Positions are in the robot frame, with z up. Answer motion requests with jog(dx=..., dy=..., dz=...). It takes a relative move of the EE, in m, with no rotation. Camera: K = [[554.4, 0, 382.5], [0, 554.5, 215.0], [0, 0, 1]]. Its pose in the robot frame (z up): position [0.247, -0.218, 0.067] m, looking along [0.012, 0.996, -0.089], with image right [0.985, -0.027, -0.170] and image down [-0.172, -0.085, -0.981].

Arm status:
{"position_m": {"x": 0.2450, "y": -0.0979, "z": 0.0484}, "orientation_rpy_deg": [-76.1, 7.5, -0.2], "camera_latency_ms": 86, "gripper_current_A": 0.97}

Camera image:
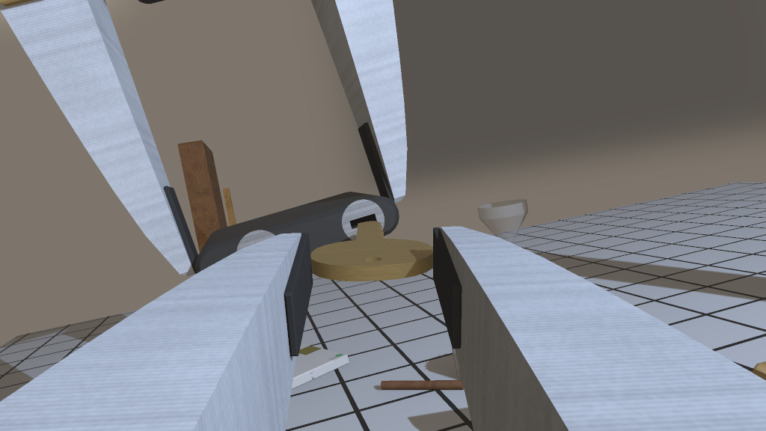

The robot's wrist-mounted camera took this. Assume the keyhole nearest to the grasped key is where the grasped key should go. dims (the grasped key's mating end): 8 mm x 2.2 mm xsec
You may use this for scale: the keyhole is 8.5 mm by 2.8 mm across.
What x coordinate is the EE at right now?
0.2450 m
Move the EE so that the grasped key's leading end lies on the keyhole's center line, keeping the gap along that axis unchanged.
jog(dx=-0.0009, dy=-0.0002, dz=0.0007)
